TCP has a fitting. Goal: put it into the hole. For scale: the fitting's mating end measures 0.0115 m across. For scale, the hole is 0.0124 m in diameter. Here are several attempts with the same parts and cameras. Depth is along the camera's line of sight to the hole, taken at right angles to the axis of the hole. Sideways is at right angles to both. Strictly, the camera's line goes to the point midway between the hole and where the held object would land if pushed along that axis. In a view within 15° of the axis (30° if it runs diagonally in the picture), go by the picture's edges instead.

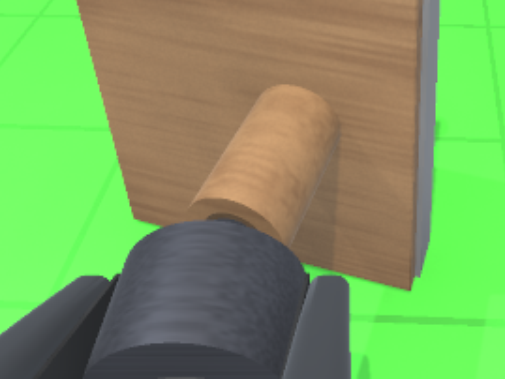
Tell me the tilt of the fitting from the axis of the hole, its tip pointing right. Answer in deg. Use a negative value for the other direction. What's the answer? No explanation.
-14.4
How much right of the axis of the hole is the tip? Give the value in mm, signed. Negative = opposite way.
-1
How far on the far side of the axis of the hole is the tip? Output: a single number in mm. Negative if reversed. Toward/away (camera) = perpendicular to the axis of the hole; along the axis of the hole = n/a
-2
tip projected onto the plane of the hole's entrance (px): [231, 227]

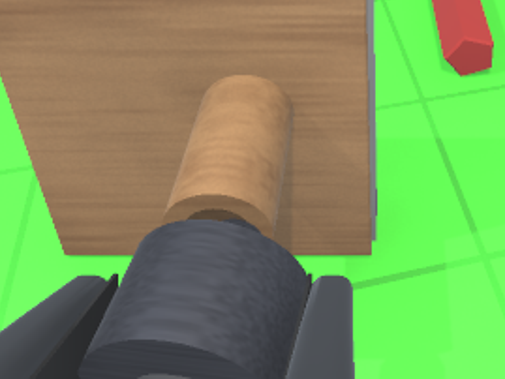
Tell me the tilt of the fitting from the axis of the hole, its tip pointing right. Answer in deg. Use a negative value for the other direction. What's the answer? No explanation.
+6.5
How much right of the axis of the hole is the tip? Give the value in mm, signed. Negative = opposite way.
+4
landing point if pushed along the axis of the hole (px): [239, 232]

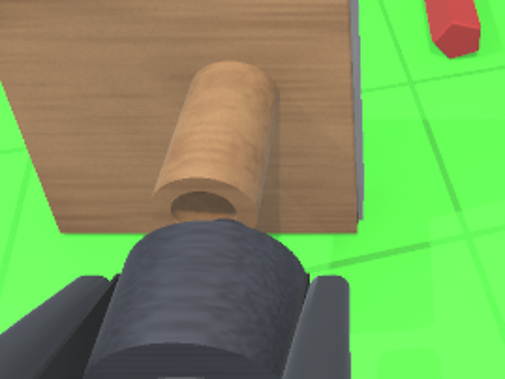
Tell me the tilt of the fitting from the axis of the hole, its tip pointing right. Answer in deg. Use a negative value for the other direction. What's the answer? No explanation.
+0.5
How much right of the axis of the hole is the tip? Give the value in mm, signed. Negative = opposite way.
+5
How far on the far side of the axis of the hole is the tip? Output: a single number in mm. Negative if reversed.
-2
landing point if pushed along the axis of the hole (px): [232, 209]

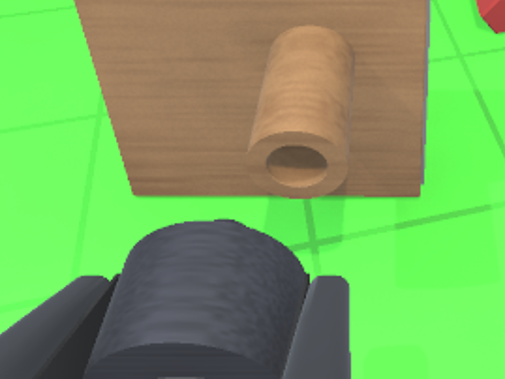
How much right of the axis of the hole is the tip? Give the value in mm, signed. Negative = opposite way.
-11
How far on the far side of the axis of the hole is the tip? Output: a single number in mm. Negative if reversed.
+4
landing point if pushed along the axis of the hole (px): [241, 171]

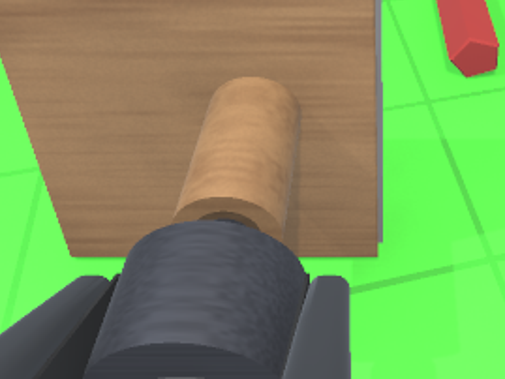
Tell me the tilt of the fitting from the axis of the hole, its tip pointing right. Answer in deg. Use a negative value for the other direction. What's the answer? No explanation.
0.0
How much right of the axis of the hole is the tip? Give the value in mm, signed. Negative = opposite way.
0
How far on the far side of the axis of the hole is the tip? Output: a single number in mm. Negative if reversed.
0
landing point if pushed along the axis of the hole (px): [227, 234]

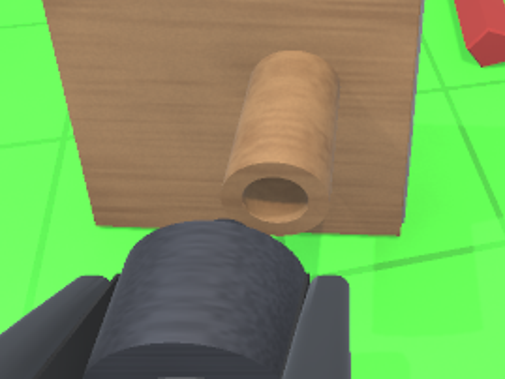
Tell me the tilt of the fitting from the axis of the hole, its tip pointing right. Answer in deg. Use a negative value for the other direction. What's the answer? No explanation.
0.0
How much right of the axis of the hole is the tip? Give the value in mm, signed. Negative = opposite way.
-8
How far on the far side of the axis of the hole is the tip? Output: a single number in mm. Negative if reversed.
+5
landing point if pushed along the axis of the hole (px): [232, 212]

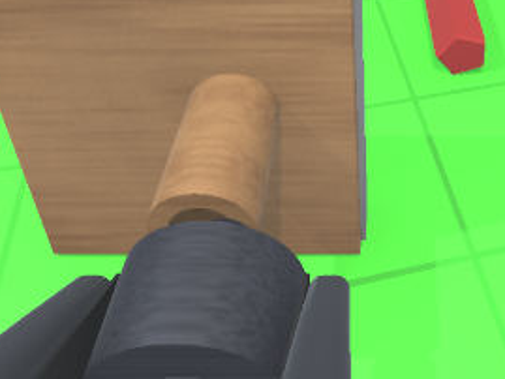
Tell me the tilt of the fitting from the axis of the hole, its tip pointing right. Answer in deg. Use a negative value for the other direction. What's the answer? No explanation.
-0.1
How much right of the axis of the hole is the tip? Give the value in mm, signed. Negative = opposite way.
+4
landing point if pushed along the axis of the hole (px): [227, 232]

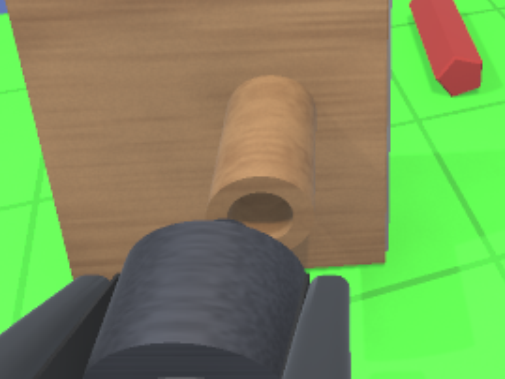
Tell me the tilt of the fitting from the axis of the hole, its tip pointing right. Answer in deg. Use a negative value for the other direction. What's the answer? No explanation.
+3.9
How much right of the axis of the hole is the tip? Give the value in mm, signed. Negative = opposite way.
-6
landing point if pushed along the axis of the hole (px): [229, 217]
